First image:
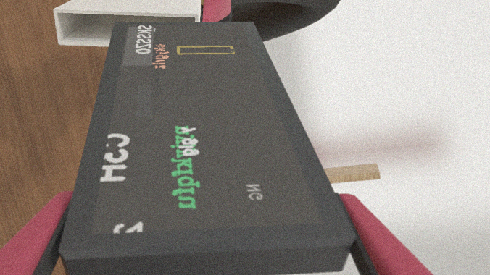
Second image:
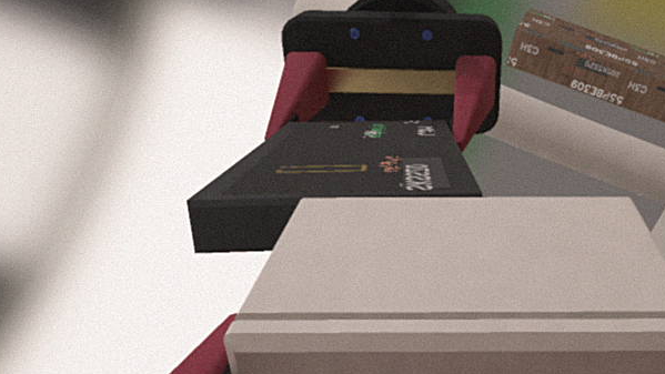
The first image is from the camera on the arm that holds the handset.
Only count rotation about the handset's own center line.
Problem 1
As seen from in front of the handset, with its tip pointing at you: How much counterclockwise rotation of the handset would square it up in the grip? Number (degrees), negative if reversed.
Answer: -1
